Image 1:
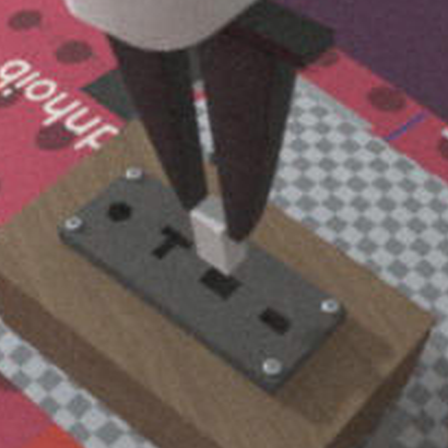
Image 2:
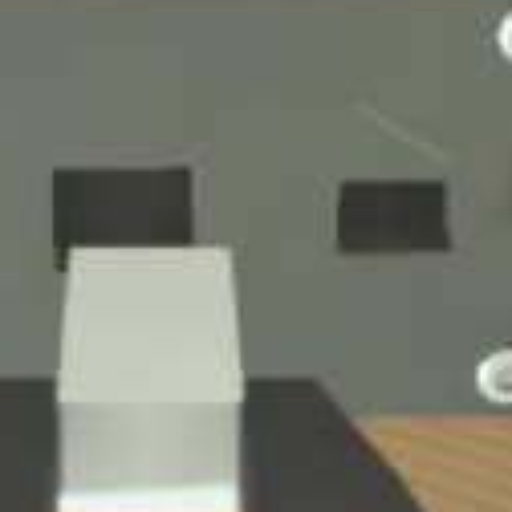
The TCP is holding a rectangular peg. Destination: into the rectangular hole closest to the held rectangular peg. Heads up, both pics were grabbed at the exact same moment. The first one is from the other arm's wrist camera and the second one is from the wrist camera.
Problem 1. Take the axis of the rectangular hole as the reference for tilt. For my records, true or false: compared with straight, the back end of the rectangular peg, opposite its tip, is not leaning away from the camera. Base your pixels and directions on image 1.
True
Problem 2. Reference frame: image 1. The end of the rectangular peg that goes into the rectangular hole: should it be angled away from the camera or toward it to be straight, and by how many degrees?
Toward the camera, 4°
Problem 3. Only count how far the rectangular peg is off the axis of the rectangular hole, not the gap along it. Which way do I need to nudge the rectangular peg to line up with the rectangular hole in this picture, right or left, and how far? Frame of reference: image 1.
Left, 1 mm
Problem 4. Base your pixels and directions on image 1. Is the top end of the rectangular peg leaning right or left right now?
Left
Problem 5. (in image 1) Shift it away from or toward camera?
Away
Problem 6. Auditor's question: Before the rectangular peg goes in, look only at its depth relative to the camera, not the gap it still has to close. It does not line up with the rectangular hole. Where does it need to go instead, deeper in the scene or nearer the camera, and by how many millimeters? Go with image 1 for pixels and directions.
Deeper in the scene, 3 mm
